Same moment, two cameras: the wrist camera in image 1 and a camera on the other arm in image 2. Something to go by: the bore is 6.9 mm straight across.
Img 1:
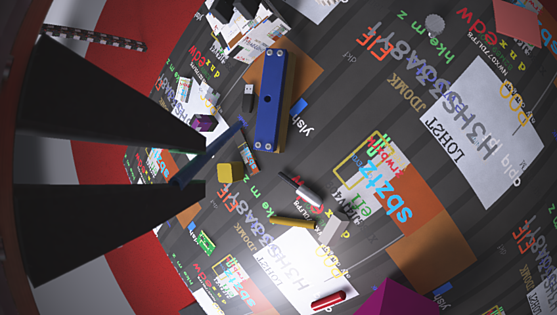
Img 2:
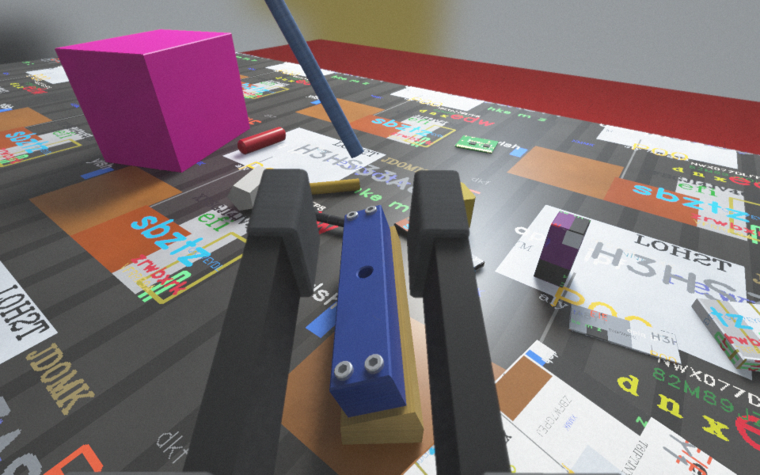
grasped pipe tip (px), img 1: (239, 123)
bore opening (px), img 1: (267, 98)
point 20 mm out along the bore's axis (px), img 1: (262, 96)
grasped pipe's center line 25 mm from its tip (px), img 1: (232, 130)
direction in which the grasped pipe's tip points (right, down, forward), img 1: [0.05, -0.31, 0.95]
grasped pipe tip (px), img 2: (357, 154)
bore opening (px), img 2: (364, 271)
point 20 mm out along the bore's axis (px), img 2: (348, 237)
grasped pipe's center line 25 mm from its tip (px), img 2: (328, 100)
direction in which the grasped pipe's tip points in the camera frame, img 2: [0.46, 0.80, 0.39]
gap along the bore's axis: 42.1 mm
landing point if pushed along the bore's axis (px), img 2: (386, 229)
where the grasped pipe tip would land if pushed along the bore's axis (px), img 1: (253, 123)

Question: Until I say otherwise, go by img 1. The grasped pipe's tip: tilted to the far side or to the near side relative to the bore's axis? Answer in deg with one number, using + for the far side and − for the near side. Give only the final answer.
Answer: 10

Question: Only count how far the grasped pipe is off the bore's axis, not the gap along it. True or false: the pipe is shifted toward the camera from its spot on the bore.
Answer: False

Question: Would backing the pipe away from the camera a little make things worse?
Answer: Yes

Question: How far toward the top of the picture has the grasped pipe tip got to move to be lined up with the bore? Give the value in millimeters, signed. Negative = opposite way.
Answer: 28.2
